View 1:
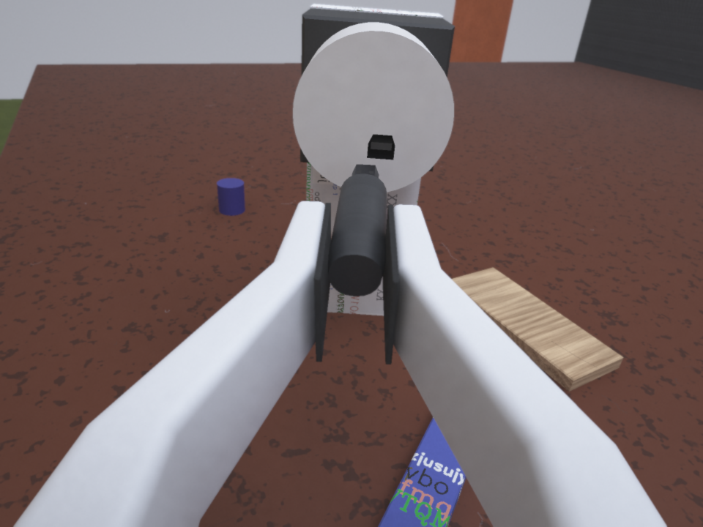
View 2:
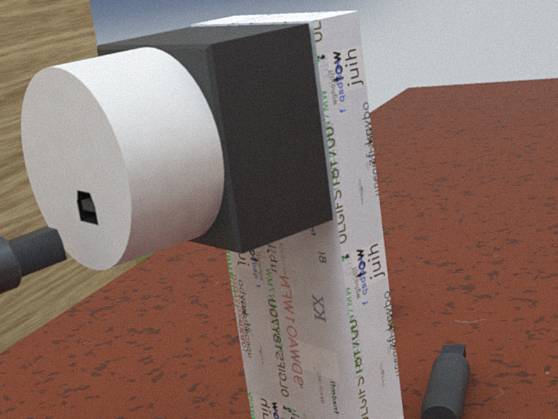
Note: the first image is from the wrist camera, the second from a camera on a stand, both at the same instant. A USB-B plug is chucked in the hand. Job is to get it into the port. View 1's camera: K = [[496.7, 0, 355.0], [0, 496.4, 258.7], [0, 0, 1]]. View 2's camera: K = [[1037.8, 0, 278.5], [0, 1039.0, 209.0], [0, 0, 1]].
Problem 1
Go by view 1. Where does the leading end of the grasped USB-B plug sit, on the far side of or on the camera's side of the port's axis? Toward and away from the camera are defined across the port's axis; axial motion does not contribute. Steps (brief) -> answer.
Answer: View 1: tip at (365, 175), port at (381, 147)
View 2: tip at (56, 242), port at (86, 207)
Let g be the gap along the axis, d the offset away from view 1's camera, and s the offset to the right in view 1
s ≈ -5.1 mm
In view 1 it looks 7.9 mm out along the axis: 0.3 g + 0.95 d + 0.05 s = 7.9
In view 2 it looks 8.9 mm out along the axis: 0.89 g + 0.06 d - 0.45 s = 8.9
Solving: g = 7.0 mm, d = 6.4 mm
Final answer: Far side
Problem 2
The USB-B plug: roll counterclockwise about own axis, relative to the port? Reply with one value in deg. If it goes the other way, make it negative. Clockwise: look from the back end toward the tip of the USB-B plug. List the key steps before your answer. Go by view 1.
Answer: Across its tip, its midline runs from (352, 175) to (378, 176)
Matched to the port, that would run from (352, 174) to (378, 176)
So it's rolled about 2° counterclockwise
Final answer: 2
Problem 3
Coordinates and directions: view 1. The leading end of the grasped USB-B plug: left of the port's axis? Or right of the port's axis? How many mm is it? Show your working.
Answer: Tip at (365, 175), port at (381, 147)
Gap along the axis ≈ 7.0 mm
Pushed straight in, it lands at (365, 167)
Its miss has a component of 16.6 px left
Scale that way ≈ 3.24 px/mm
Offset = 16.6 / 3.24 = 5.1 mm
Final answer: Left, 5.1 mm
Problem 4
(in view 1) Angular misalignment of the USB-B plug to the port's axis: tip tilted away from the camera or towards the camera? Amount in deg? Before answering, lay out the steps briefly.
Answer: If it were straight, the USB-B plug would be seen about 21° from end-on
It's seen about 24° from end-on
Its back end leans 24 - 21 = 3° away from the camera, so its tip points towards the camera
Final answer: Towards, 3°
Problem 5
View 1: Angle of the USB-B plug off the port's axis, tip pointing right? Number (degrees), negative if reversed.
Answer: 3
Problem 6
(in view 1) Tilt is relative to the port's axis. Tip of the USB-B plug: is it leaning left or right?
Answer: Right.
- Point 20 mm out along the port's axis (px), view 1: (383, 169)
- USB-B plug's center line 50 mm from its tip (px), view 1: (355, 271)
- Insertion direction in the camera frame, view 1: [0.02, -0.50, 0.86]
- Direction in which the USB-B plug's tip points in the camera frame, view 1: [0.06, -0.56, 0.83]
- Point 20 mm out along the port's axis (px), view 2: (6, 231)
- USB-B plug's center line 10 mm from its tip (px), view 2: (16, 257)
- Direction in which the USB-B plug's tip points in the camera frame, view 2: [0.77, -0.32, 0.56]
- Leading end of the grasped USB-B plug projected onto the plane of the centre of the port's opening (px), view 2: (82, 233)
